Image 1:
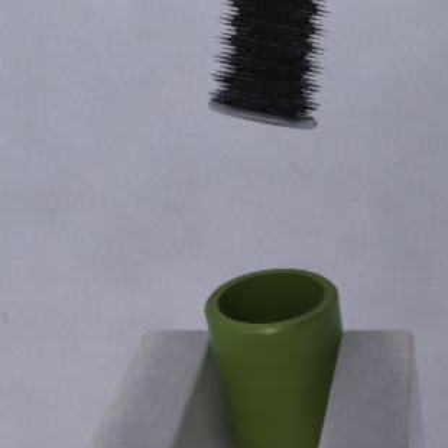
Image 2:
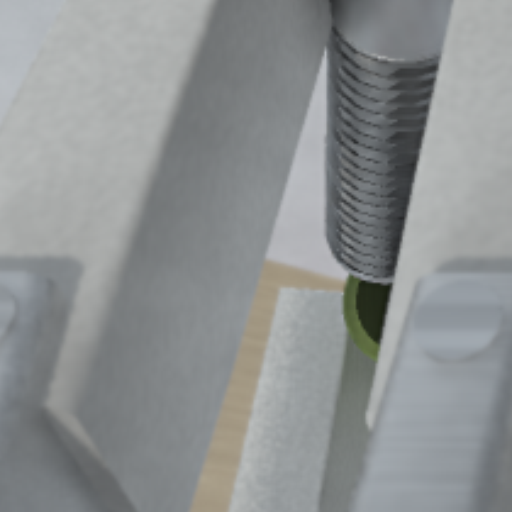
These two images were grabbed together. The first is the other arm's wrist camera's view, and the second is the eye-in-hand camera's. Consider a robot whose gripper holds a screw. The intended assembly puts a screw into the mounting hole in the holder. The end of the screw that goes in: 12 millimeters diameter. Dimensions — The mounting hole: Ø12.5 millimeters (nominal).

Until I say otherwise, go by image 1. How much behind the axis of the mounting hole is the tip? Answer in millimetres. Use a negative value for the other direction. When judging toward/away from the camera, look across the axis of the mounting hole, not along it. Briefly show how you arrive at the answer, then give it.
Image 1: tip at [262, 118], mounting hole at [271, 297]
Image 2: tip at [388, 230], mounting hole at [413, 294]
Let g be the gap along the axis, d the offset away from image 1's camera, and s the offset to the right in image 1
s ≈ 2.3 mm
In image 1 it looks 19.2 mm out along the axis: 0.88 g + 0.47 d - 0.01 s = 19.2
In image 2 it looks -2.8 mm across the axis (down is positive): -0.65 d - 0.76 s = -2.8
Solving: g = 21.0 mm, d = 1.6 mm
Answer: +1.6
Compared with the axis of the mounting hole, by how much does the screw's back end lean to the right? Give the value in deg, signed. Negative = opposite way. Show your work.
Tip at [262, 118]
10 mm back along its center line: [274, 22]
If it were straight, that would be at [247, 22]
The difference has a component of 26.9 px to the right
At about 9.85 px/mm, that's 26.9 / 9.85 = 2.7 mm
Its back end leans asin(2.7 / 10) = 16° that way, so its tip points to the left
Answer: +16
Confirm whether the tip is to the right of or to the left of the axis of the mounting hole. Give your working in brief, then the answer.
Tip at [262, 118], mounting hole at [271, 297]
Gap along the axis ≈ 20.9 mm
Pushed straight in, it lands at [290, 288]
Its miss has a component of 19.8 px to the right
Scale that way ≈ 8.56 px/mm
Offset = 19.8 / 8.56 = 2.3 mm
Answer: right
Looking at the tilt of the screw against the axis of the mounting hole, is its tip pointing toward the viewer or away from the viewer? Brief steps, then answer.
If it were straight, the screw would be seen about 72° from end-on
It's seen about 85° from end-on
Its back end leans 85 - 72 = 13° away from the viewer, so its tip points toward the viewer
Answer: toward
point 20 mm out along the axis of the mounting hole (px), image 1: [243, 133]
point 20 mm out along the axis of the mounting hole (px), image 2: [367, 253]
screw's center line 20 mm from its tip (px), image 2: [395, 123]
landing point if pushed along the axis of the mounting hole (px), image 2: [433, 275]
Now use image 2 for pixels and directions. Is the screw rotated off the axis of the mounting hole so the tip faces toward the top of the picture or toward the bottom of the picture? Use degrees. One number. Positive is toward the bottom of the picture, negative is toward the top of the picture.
+15
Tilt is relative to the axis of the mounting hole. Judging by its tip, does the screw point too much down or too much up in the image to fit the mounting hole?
down
